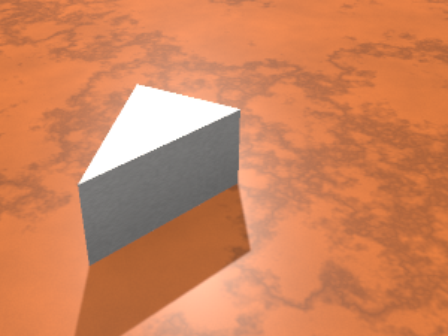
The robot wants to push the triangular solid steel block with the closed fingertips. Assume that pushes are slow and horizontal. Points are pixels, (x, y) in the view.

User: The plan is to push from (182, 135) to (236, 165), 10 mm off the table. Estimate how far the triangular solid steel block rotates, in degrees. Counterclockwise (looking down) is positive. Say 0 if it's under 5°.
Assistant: -12
